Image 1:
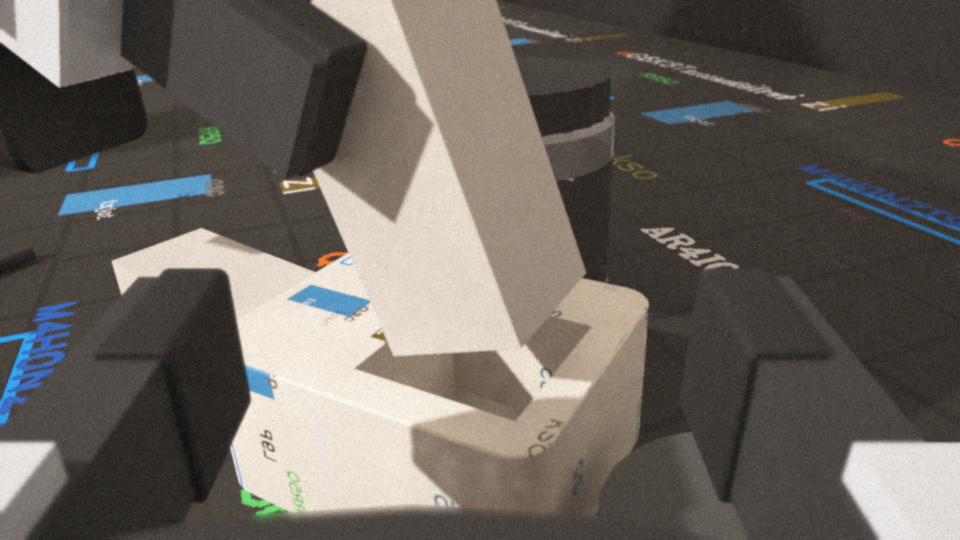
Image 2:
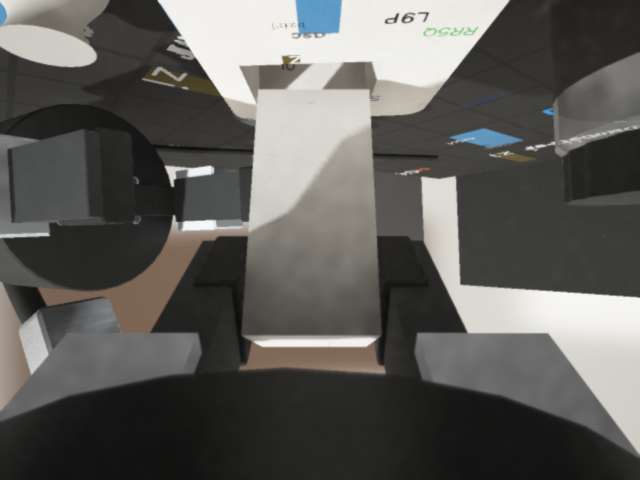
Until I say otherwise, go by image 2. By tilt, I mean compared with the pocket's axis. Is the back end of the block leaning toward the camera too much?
Yes

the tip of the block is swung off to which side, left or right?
right

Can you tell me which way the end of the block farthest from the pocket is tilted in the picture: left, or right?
Left

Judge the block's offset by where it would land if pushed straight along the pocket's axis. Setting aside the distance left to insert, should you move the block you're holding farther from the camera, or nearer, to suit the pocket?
Nearer

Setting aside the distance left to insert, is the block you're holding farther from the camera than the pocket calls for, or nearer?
Farther
